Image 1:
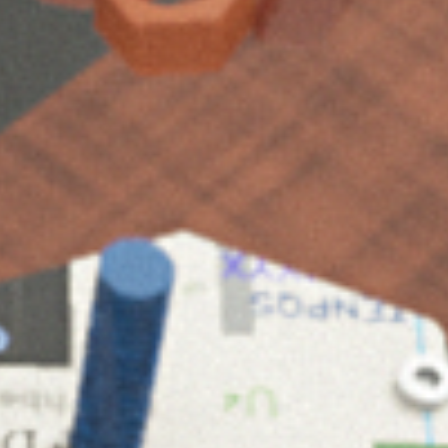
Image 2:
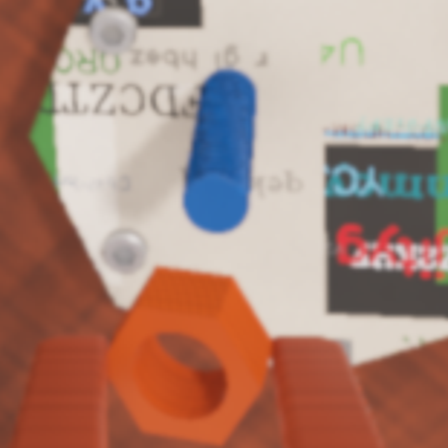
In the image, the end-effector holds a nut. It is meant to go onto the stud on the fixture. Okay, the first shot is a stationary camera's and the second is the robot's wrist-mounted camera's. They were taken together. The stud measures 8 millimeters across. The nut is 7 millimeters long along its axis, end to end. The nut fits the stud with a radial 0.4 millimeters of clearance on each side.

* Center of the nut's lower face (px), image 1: [176, 27]
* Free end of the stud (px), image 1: [137, 266]
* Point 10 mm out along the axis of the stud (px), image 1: [149, 196]
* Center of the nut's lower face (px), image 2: [197, 329]
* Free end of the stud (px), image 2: [215, 205]
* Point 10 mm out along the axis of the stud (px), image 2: [208, 257]
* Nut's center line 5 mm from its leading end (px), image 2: [184, 363]
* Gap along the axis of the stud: 28.0 mm
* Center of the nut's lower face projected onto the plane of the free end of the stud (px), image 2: [217, 169]
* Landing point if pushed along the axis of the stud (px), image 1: [140, 231]
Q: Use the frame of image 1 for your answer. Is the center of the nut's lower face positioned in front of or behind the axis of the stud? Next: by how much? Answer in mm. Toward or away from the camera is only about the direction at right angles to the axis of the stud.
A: Behind, 4.6 mm
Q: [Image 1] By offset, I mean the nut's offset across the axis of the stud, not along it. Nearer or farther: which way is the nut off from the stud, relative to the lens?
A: Farther
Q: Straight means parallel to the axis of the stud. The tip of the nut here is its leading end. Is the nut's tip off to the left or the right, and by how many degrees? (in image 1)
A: The right, 9°
